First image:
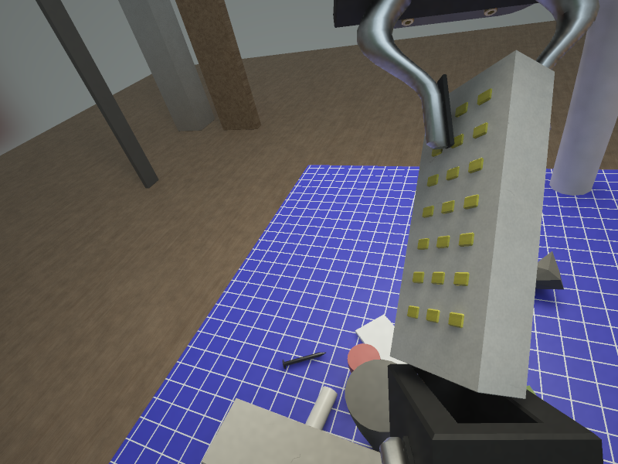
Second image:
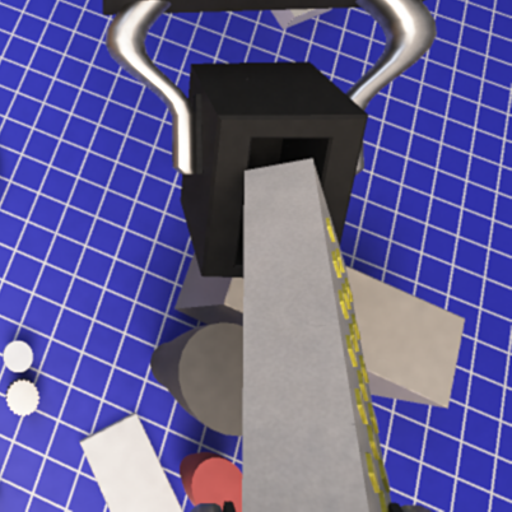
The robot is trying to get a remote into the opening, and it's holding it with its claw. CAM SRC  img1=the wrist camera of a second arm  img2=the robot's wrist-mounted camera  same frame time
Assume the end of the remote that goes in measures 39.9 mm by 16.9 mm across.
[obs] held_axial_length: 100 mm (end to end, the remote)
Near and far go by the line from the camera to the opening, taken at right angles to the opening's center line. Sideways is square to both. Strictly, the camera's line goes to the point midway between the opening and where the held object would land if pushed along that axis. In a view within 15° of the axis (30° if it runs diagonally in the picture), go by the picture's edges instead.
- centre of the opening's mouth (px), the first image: (464, 388)
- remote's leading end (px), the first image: (447, 374)
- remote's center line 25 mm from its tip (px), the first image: (457, 295)
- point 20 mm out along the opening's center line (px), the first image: (460, 322)
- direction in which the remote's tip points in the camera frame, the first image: [-0.20, 0.96, -0.18]
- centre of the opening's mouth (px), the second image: (280, 206)
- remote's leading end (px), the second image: (296, 221)
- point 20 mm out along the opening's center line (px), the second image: (304, 249)
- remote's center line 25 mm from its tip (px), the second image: (303, 287)
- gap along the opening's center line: 3.3 mm
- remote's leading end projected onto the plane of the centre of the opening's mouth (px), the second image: (292, 215)
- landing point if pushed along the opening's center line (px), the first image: (448, 385)
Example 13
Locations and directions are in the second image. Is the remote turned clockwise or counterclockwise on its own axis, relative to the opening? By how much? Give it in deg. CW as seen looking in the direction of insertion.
22.2 degrees counterclockwise
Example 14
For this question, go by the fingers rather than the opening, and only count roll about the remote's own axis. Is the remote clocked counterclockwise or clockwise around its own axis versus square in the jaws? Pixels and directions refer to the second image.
counterclockwise
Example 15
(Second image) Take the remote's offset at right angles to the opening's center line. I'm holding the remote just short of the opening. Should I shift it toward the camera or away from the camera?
I should shift it toward the camera.
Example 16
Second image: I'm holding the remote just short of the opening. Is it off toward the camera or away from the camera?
It's off away from the camera.
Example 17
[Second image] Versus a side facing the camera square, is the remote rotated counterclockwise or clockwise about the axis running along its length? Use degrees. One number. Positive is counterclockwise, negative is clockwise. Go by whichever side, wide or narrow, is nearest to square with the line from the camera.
+9.1
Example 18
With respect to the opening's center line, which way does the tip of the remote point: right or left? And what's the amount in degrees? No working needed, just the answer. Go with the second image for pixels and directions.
14.4 degrees right
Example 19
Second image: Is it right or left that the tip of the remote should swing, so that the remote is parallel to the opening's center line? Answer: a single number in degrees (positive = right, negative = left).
-14.4
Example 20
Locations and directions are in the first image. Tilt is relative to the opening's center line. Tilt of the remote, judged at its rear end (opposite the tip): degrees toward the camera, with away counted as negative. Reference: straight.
-10.9°
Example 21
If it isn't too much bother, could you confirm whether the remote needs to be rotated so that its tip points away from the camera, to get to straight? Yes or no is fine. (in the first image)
Yes
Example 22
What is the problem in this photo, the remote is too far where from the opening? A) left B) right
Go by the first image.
A
